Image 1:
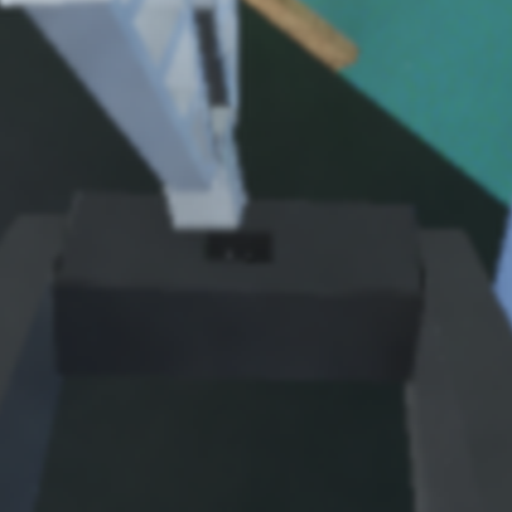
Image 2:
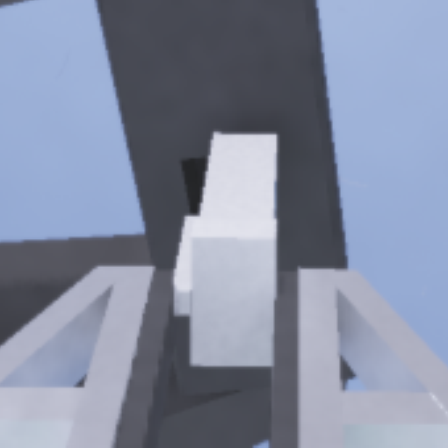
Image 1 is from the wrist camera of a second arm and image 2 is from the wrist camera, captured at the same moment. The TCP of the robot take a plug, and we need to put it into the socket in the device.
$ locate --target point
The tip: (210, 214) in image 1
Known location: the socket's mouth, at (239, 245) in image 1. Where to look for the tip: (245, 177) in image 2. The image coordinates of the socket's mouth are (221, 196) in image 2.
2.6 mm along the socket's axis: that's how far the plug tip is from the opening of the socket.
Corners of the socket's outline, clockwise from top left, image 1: (207, 229), (273, 231), (272, 263), (204, 260)
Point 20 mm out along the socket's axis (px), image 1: (247, 119)
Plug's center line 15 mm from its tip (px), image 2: (233, 302)
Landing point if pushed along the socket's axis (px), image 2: (246, 155)
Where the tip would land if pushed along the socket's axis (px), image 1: (209, 230)

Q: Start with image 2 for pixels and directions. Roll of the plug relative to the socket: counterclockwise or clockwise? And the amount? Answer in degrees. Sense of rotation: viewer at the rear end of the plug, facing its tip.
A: Clockwise, 7°

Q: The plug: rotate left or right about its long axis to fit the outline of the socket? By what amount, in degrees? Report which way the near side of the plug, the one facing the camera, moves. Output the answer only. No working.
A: Left, 7°

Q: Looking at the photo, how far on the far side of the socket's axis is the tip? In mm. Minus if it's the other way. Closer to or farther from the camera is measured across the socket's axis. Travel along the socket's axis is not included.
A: -4.4

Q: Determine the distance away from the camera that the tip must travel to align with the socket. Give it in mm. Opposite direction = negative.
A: 4.4

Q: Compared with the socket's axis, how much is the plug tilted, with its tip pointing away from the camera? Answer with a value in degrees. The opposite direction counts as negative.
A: 11

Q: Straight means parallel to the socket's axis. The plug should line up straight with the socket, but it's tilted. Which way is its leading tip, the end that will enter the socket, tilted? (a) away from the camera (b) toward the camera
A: a

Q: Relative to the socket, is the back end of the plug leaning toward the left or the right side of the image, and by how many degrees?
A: Toward the left side, 2 degrees
